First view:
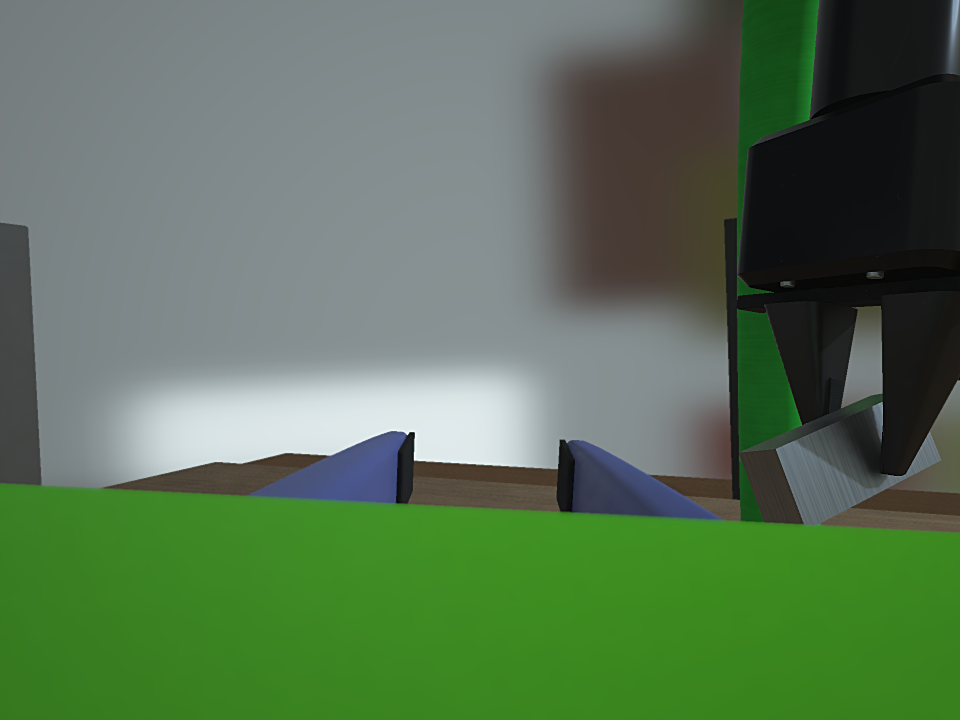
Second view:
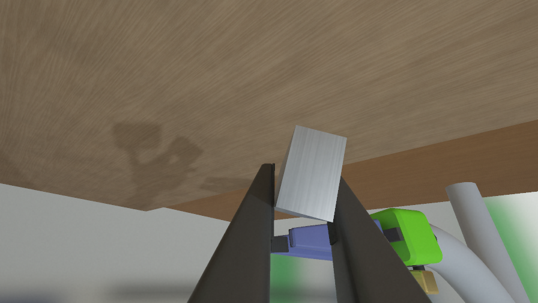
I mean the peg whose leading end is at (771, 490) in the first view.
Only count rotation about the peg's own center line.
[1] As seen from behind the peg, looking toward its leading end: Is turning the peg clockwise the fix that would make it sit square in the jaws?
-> no
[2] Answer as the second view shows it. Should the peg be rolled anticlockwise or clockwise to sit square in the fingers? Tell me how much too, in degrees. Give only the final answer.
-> anticlockwise, 13°
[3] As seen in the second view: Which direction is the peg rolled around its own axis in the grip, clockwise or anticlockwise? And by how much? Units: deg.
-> clockwise, 13°
